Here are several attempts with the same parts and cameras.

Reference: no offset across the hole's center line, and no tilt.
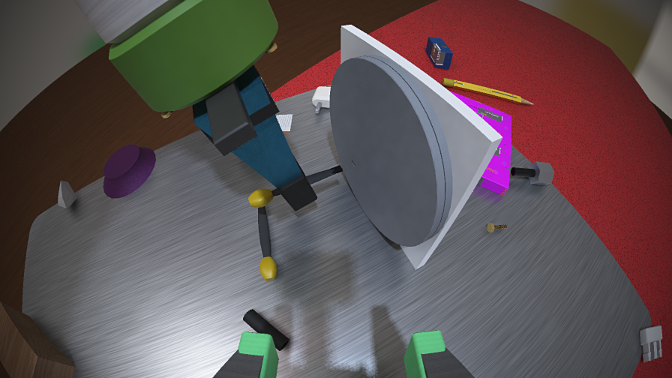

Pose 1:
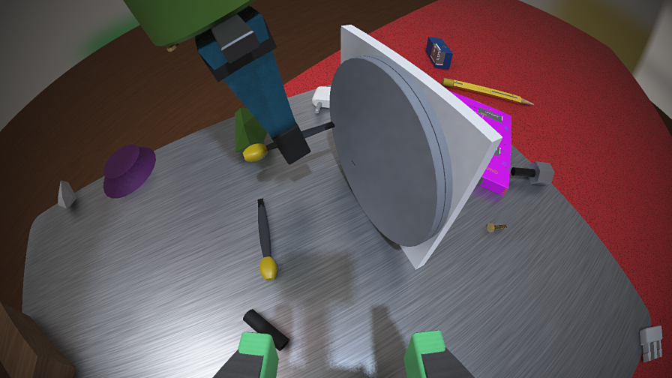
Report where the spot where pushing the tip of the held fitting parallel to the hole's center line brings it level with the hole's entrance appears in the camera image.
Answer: [337, 123]

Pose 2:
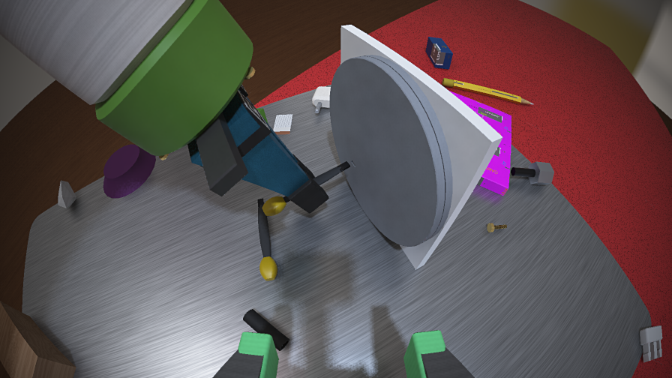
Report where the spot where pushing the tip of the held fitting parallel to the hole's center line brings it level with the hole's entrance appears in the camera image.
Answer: [353, 162]

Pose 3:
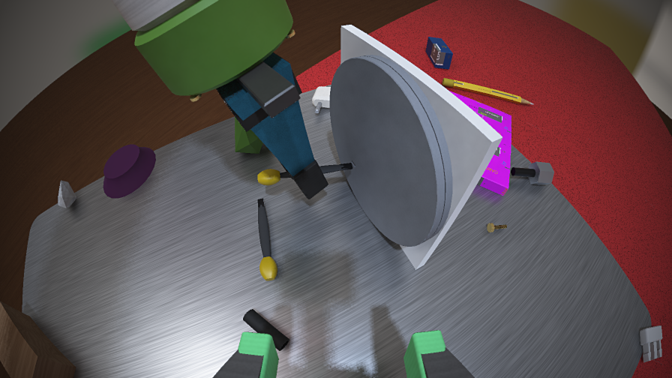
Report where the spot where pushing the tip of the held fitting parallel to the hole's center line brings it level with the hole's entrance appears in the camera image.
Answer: [353, 165]

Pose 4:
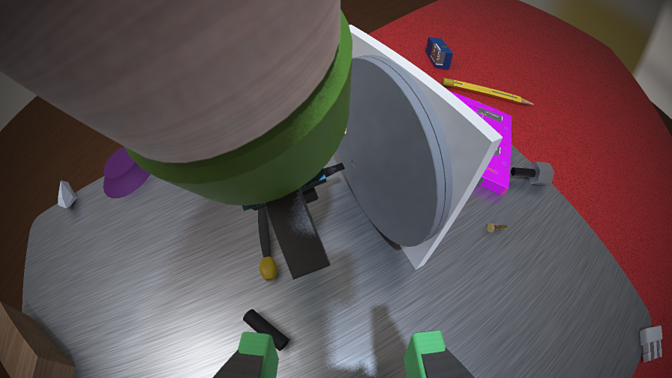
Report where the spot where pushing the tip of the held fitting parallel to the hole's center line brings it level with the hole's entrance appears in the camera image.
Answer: [352, 162]

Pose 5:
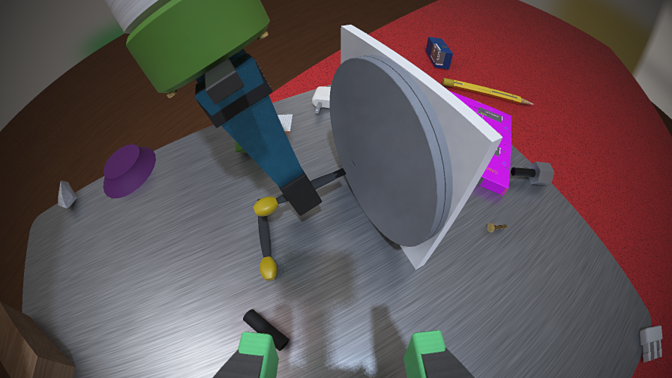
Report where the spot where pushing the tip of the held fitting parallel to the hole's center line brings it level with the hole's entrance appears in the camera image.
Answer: [355, 167]

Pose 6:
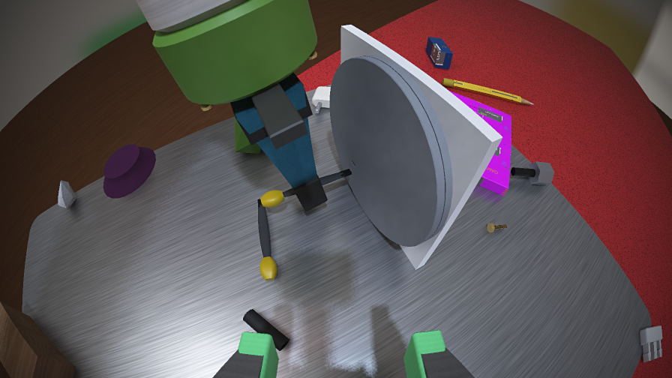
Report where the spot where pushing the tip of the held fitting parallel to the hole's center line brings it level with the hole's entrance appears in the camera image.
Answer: [353, 170]

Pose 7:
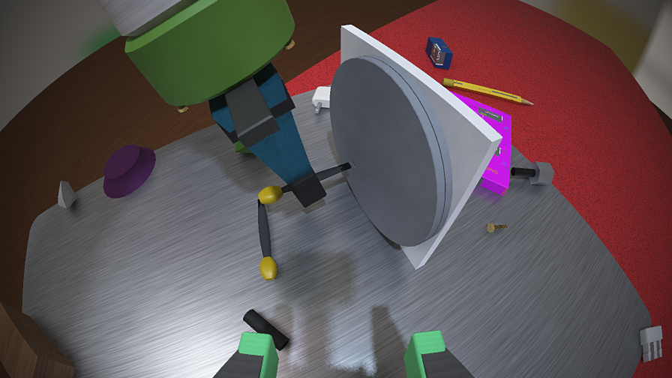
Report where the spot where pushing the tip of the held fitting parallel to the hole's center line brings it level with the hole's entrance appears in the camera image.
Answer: [353, 163]
